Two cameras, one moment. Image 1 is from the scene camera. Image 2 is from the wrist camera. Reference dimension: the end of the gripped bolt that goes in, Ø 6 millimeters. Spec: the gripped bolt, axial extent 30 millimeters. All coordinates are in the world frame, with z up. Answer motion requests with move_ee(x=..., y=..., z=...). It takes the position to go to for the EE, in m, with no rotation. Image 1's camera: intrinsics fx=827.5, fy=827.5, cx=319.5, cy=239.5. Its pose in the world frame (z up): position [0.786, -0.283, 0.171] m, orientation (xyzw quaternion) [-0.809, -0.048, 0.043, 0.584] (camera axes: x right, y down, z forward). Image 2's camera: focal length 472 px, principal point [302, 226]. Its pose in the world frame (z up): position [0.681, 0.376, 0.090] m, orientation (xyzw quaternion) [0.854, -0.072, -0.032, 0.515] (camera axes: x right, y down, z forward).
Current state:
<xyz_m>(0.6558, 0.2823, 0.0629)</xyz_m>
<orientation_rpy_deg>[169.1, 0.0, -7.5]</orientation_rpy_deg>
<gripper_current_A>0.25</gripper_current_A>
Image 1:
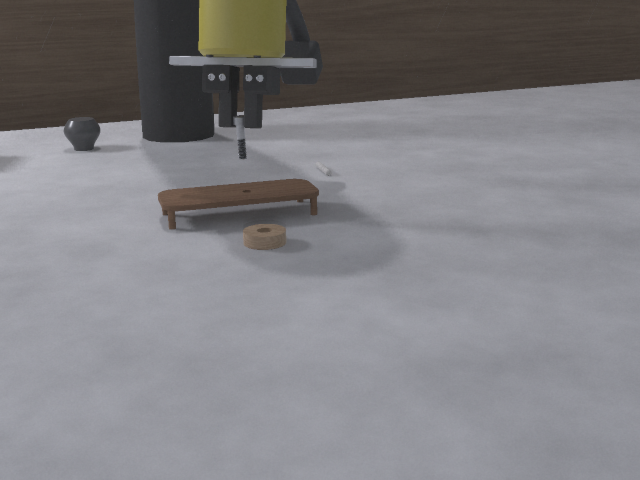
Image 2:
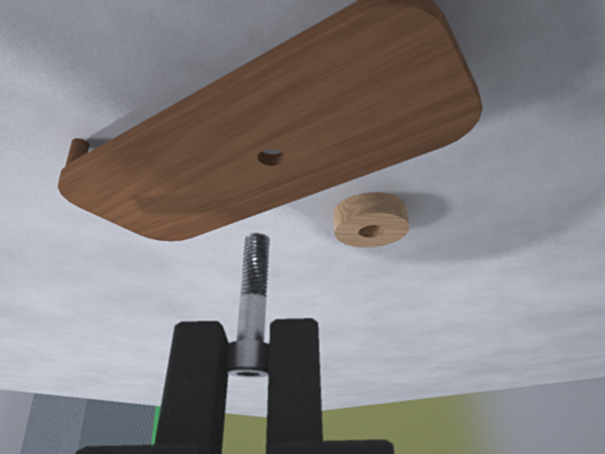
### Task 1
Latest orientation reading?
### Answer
[169.1, 0.0, -7.5]
